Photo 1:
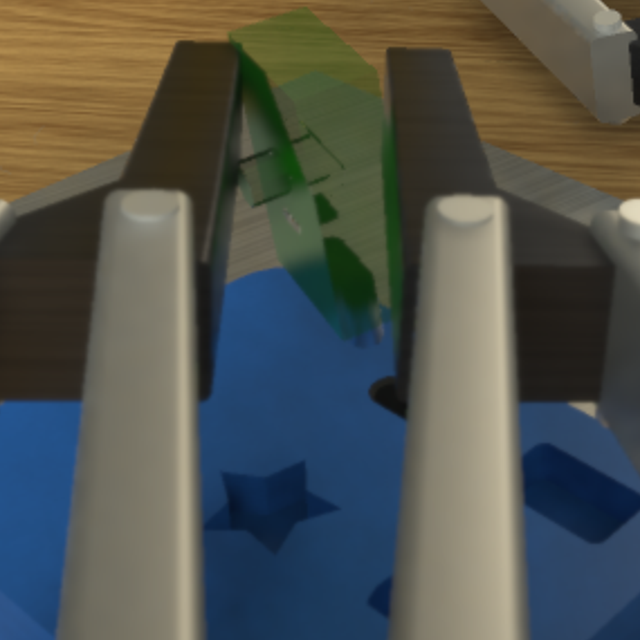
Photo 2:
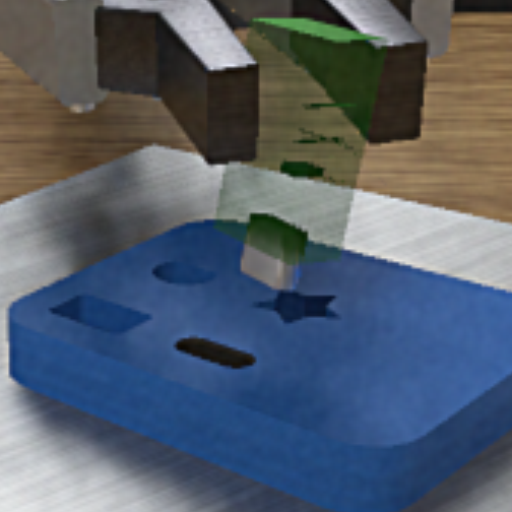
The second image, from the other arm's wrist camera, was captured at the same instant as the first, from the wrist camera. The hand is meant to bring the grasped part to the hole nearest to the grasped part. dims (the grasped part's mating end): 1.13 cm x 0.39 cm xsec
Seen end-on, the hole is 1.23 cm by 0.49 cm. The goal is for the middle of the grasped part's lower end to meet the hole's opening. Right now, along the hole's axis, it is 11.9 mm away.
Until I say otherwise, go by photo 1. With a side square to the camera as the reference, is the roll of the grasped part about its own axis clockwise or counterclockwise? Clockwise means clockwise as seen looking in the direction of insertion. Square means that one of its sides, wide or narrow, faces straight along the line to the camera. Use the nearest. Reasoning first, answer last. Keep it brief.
Across its tip, its midline runs from [338, 327] to [368, 315]
Square to the camera, that would run from [337, 325] to [369, 318]
So it's rolled about 18° counterclockwise
So: counterclockwise
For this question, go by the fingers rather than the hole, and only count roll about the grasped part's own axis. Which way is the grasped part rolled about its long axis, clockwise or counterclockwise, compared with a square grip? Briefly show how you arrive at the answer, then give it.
Across its tip, its midline runs from [338, 327] to [368, 315]
Square in the fingers, that would run from [337, 323] to [369, 319]
So it's rolled about 25° counterclockwise
So: counterclockwise
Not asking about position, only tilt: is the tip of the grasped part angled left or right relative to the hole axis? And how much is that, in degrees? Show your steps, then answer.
Tip at [353, 321]
30 mm back along its center line: [308, 97]
If it were straight, that would be at [342, 85]
The difference has a component of 33.6 px left
At about 9.64 px/mm, that's 33.6 / 9.64 = 3.5 mm
Its rear end leans asin(3.5 / 30) = 7° that way, so its tip points right
So: 7° right
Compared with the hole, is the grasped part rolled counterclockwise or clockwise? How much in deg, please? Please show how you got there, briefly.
Across its tip, its midline runs from [338, 327] to [368, 315]
Matched to the hole, that would run from [341, 330] to [364, 312]
So it's rolled about 19° clockwise
So: 19° clockwise
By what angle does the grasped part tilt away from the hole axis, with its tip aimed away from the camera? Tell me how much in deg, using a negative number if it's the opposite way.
4
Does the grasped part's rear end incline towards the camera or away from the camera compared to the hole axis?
towards
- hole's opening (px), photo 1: [417, 404]
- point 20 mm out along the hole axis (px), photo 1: [413, 260]
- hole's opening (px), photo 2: [214, 352]
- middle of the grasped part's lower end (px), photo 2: [267, 278]
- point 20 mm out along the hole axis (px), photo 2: [223, 228]
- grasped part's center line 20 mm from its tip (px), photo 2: [294, 143]
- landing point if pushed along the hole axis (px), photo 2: [260, 351]
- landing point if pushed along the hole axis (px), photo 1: [357, 405]
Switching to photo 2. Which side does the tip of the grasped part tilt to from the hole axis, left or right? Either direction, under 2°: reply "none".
left
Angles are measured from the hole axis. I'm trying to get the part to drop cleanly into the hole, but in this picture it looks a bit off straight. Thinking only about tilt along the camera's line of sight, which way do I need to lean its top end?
Toward the camera
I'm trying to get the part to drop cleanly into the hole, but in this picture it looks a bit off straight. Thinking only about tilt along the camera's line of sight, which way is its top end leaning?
Away from the camera
